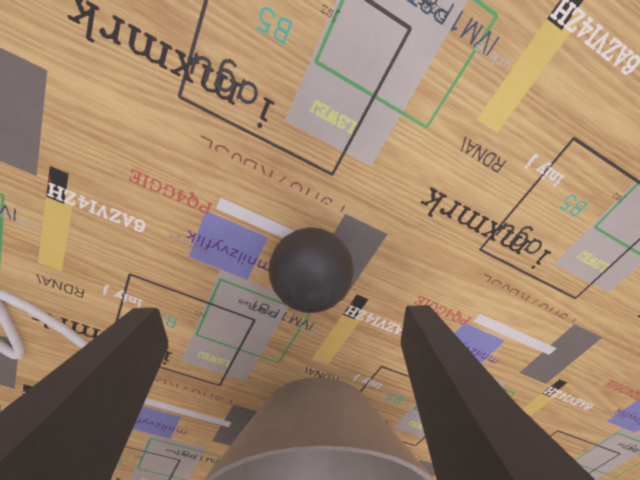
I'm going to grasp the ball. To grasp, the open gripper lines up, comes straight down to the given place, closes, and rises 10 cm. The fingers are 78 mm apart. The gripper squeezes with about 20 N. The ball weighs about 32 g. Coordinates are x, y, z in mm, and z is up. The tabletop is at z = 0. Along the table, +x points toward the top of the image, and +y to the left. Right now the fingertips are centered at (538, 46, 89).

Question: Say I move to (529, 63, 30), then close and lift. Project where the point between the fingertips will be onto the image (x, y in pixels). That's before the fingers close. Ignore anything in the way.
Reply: (263, 257)

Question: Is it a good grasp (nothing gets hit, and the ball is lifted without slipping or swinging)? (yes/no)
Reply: no

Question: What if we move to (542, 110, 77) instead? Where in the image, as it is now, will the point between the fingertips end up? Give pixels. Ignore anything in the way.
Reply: (105, 293)

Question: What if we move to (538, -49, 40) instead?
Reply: (493, 250)

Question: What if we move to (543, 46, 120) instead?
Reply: (270, 403)

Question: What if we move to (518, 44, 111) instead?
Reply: (289, 429)
